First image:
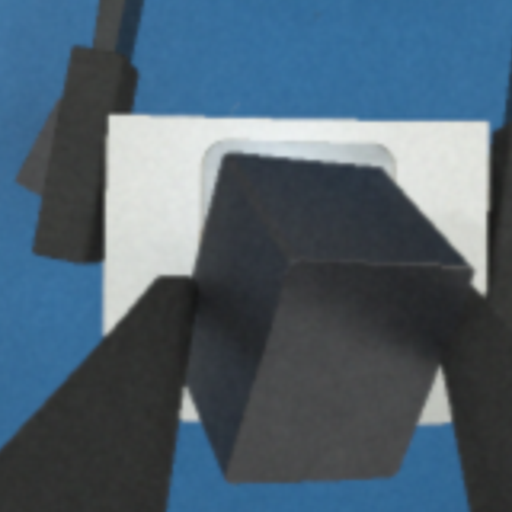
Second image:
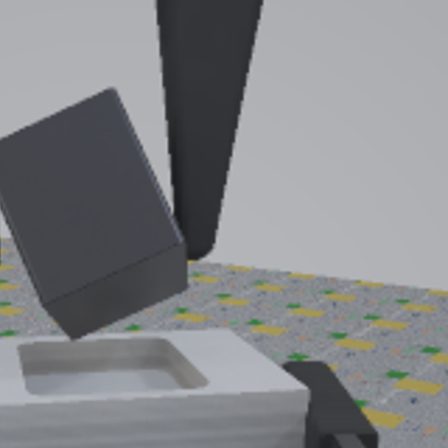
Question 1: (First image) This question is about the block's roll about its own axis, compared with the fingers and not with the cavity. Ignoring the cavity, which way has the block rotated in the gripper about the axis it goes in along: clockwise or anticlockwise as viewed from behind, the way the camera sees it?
clockwise
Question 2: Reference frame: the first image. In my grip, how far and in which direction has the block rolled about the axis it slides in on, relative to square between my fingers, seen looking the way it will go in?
14° clockwise
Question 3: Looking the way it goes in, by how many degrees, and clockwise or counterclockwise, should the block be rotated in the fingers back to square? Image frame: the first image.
It should be rotated 14° counterclockwise back to square.
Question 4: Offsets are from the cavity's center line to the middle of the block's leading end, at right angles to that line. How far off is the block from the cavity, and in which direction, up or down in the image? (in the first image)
1.8 mm up
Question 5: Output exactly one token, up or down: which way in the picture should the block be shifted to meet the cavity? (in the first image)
down
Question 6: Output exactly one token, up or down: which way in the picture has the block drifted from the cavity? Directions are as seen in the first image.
up
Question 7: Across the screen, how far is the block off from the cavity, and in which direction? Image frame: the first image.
3.2 mm to the left
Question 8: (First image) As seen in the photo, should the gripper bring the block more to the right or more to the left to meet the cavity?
It should bring it more to the right.
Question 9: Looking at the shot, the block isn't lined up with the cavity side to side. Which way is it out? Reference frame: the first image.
Left
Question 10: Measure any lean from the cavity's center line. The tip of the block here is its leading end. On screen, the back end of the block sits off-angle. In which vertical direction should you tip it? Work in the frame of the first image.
Up
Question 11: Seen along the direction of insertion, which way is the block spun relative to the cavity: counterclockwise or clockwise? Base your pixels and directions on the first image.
It's spun clockwise.
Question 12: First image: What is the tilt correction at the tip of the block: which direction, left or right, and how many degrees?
Right, 19°
